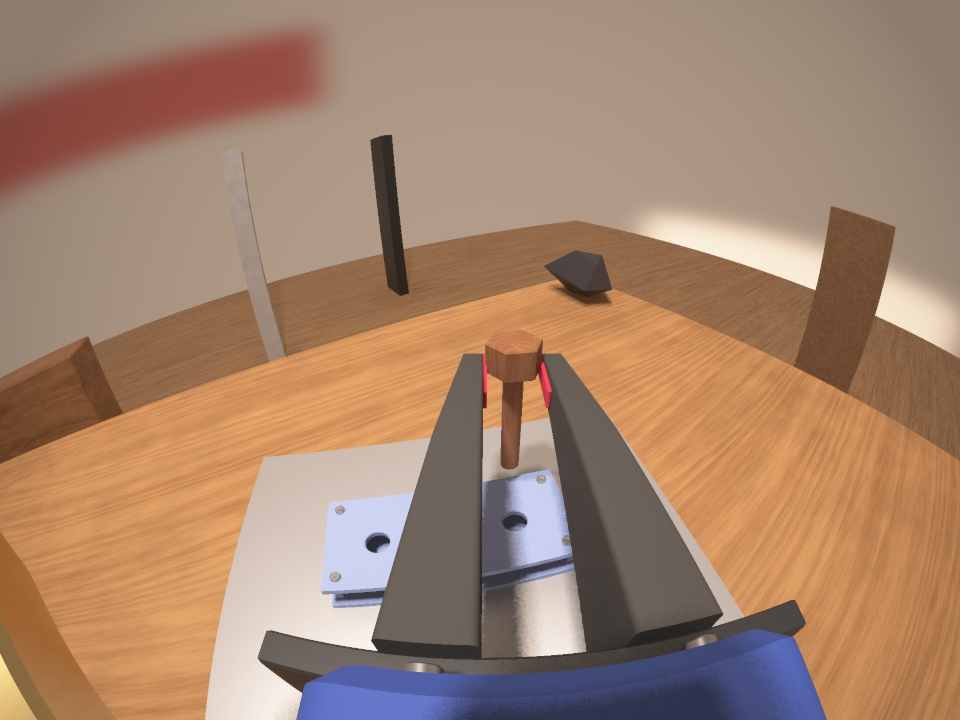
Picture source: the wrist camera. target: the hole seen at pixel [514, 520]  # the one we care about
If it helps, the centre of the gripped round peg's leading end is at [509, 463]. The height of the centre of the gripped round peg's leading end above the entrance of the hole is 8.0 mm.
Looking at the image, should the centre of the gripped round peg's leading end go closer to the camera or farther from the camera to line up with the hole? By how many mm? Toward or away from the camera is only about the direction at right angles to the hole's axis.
23.8 mm closer
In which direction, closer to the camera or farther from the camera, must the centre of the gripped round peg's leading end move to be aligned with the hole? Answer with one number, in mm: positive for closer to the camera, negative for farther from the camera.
23.8
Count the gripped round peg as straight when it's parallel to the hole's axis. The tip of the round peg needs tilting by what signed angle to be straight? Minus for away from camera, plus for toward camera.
-2°
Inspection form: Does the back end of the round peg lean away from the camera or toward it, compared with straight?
The back end leans 2° away from the camera.
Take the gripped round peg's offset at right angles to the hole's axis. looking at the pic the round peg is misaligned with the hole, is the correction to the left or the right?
to the right
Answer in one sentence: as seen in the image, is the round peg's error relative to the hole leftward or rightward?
Its error is leftward.
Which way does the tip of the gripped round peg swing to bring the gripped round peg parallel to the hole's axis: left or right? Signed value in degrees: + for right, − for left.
3
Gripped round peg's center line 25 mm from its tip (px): [511, 414]
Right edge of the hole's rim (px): [527, 520]
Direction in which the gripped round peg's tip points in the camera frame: [0.00, 0.89, 0.46]
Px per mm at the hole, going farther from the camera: 2.0
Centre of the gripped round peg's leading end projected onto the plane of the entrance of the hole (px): [509, 476]
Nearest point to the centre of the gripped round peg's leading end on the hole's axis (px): [514, 507]
